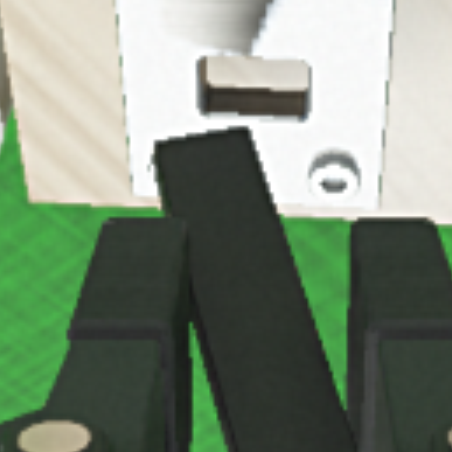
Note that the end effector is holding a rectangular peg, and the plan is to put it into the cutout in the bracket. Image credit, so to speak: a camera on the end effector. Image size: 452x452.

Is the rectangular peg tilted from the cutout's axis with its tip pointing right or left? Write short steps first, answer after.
Tip at (201, 151)
30 mm back along its center line: (272, 391)
If it were straight, that would be at (162, 375)
The difference has a component of 112.3 px right
At about 11.15 px/mm, that's 112.3 / 11.15 = 10.1 mm
Its back end leans asin(10.1 / 30) = 20° that way, so its tip points left
Answer: left
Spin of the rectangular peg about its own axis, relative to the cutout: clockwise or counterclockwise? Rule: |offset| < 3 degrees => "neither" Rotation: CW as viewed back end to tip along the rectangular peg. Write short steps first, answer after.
Across its tip, its midline runs from (152, 160) to (249, 143)
Matched to the cutout, that would run from (152, 160) to (249, 143)
So it's rolled about 0°
Answer: neither
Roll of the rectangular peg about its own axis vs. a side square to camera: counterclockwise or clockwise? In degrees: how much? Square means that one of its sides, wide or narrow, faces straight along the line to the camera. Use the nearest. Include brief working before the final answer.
Across its tip, its midline runs from (152, 160) to (249, 143)
Square to the camera, that would run from (153, 166) to (248, 137)
So it's rolled about 10° clockwise
Answer: 10 degrees clockwise
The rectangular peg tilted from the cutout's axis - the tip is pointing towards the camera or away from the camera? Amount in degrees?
4 degrees towards
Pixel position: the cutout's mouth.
(253, 89)
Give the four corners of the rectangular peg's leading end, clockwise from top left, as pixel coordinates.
(150, 138), (249, 121), (248, 164), (154, 181)
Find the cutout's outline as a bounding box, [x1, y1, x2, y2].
[198, 57, 308, 121]
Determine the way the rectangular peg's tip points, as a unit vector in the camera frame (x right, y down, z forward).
[-0.25, -0.78, 0.57]
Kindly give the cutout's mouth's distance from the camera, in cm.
14.8 cm
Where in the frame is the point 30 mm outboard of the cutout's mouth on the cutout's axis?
(225, 291)
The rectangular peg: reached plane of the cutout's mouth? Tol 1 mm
no
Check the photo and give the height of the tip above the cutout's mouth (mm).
10.2
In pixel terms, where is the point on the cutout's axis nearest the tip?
(244, 151)
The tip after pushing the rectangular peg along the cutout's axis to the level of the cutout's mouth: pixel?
(211, 90)
